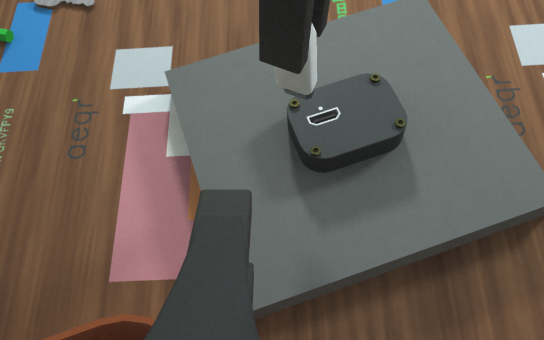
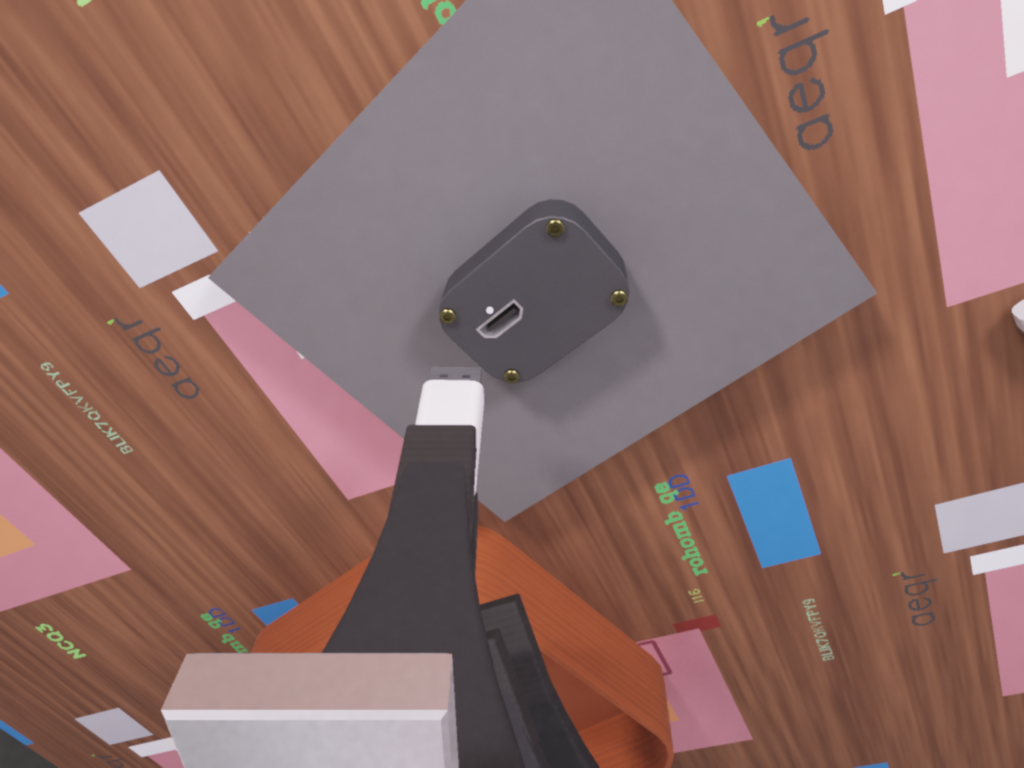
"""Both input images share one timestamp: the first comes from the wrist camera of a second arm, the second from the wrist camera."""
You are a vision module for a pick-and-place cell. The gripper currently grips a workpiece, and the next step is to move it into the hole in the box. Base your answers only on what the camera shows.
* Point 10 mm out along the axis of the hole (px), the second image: [499, 338]
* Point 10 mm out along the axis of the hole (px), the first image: [324, 104]
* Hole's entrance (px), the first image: [324, 117]
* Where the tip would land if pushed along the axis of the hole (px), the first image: [298, 118]
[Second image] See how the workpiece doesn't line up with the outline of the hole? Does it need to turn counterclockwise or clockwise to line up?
counterclockwise
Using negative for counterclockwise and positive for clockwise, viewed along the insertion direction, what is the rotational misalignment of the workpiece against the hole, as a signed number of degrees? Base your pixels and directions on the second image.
+42.6°
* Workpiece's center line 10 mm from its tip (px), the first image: [296, 80]
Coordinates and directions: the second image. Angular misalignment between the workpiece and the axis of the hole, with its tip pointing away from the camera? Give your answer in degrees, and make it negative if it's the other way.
-5.8
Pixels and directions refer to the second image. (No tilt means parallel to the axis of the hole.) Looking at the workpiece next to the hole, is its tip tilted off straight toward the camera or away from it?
Its tip is tilted off toward the camera.
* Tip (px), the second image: [456, 372]
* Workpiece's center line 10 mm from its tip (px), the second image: [453, 396]
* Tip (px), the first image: [297, 92]
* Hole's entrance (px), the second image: [501, 321]
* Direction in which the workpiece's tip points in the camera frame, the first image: [0.08, 0.36, 0.93]
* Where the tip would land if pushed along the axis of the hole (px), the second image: [465, 335]
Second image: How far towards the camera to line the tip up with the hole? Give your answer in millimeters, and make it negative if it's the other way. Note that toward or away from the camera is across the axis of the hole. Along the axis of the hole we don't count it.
+7.2
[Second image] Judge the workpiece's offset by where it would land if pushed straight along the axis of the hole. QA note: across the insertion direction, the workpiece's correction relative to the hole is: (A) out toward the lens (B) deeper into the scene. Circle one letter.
A
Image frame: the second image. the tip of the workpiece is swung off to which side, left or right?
left
